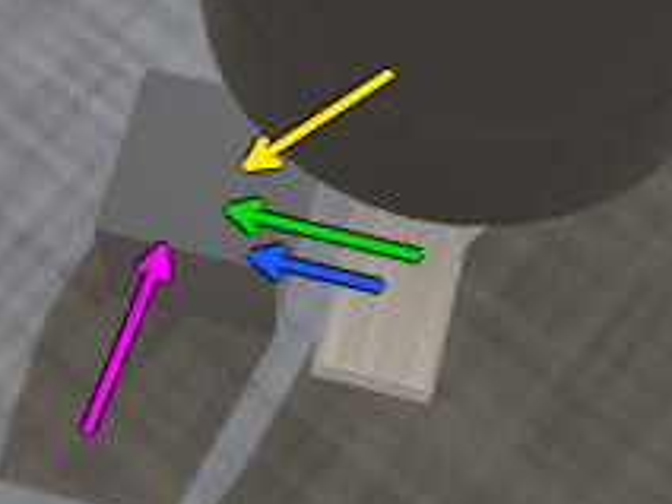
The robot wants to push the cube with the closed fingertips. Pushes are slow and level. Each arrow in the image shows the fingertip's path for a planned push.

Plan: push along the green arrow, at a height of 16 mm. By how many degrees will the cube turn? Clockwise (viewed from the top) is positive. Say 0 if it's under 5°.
0
